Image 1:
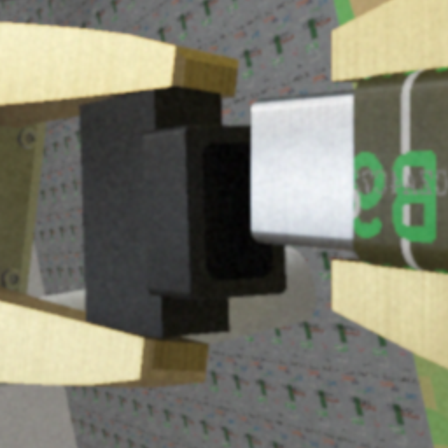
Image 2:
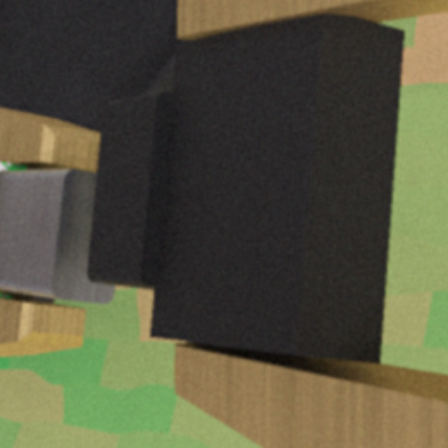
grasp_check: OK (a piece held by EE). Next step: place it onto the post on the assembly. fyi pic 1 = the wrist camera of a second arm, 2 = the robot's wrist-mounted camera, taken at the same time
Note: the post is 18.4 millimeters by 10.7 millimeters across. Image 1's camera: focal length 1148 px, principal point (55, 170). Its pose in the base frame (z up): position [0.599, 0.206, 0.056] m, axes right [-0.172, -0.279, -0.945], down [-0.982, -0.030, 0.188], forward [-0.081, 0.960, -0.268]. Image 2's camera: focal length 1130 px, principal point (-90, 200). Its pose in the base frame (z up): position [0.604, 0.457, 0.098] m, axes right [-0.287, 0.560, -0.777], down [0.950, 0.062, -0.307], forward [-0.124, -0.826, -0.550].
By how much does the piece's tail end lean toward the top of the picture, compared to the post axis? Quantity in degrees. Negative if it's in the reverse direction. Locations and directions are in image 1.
-2.6
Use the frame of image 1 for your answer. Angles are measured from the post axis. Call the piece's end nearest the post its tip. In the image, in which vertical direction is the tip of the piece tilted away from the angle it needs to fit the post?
Up
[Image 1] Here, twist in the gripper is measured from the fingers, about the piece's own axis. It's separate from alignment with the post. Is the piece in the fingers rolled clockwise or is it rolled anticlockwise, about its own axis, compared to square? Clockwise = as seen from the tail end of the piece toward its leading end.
clockwise
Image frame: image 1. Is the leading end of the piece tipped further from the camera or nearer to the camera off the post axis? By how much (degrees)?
further, 0.5 degrees
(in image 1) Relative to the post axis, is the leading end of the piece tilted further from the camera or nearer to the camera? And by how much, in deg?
further, 0.5 degrees
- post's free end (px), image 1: (286, 170)
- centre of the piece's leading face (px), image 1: (238, 210)
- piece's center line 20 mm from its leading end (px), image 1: (162, 212)
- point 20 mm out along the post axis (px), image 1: (201, 170)
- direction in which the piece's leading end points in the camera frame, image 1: [0.43, -0.04, -0.90]
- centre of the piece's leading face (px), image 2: (143, 199)
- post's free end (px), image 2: (89, 237)
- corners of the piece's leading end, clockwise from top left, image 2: (102, 100), (199, 121), (183, 294), (84, 281)
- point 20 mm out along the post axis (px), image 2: (181, 243)
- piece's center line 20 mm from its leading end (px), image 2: (248, 193)
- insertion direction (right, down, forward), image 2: [-0.43, -0.01, 0.90]
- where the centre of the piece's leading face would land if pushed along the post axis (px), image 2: (95, 198)
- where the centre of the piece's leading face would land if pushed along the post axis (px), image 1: (287, 213)
